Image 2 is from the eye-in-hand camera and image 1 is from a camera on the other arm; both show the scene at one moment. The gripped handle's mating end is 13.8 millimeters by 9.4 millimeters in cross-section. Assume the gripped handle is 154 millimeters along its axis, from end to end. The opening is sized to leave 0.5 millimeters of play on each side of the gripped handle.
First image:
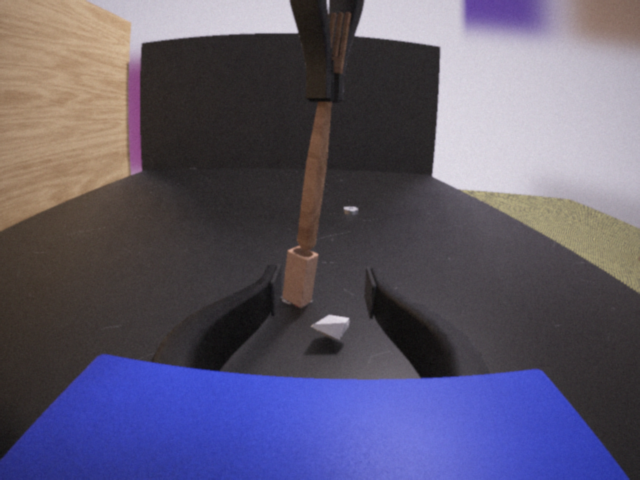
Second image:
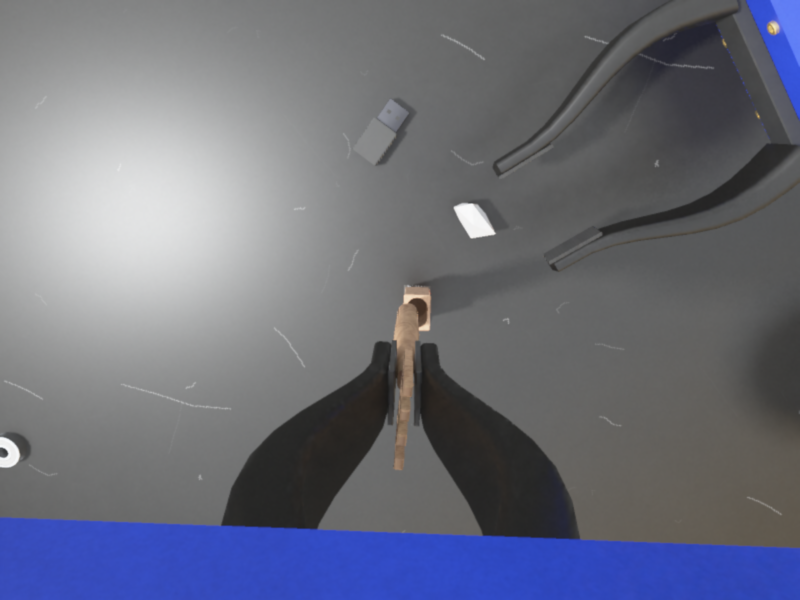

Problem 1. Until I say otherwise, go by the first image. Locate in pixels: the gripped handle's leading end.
(305, 247)
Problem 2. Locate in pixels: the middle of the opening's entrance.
(303, 252)
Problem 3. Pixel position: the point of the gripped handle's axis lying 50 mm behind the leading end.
(314, 176)
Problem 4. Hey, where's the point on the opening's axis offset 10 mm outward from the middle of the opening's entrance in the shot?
(304, 238)
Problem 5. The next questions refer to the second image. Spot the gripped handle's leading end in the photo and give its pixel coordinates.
(406, 316)
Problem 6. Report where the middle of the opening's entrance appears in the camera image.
(416, 312)
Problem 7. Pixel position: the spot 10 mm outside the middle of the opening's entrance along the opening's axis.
(416, 315)
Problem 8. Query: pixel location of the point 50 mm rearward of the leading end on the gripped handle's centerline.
(406, 335)
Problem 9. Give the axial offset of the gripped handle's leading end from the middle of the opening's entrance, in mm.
1.7 mm
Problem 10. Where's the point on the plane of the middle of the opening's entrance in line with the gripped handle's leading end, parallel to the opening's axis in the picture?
(407, 315)
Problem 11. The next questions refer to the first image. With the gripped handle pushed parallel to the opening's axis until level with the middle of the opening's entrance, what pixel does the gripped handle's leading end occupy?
(305, 249)
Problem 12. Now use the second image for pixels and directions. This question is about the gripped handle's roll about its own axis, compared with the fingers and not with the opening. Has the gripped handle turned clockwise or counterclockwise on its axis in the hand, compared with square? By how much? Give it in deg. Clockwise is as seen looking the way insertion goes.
Clockwise, 4.9°
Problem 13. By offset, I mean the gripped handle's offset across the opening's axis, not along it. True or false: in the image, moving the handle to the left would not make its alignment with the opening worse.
False
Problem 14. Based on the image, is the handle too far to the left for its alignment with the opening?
Yes
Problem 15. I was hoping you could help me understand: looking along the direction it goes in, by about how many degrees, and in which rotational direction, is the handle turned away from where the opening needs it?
4.9° clockwise
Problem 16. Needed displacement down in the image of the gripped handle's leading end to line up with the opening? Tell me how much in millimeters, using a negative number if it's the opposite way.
-1.5
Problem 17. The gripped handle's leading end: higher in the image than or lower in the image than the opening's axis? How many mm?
Lower, 1.5 mm
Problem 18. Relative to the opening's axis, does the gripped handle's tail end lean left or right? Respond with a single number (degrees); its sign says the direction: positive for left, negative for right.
-0.7
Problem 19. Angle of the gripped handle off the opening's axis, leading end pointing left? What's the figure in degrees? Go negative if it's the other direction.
+0.7
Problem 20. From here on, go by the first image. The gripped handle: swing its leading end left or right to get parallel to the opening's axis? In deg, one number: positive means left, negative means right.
+0.4
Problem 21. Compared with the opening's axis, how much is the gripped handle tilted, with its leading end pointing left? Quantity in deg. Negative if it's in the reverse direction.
-0.4
